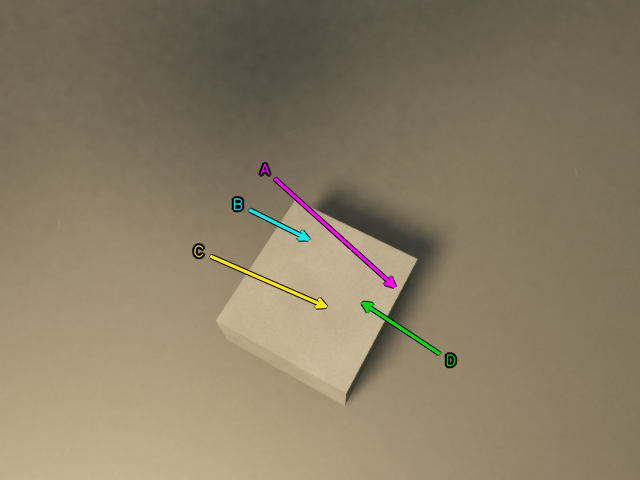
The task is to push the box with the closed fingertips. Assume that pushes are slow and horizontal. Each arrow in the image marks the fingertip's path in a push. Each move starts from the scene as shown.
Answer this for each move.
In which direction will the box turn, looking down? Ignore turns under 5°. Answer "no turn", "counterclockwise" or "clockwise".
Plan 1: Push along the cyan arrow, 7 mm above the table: clockwise
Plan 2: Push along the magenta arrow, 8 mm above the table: clockwise
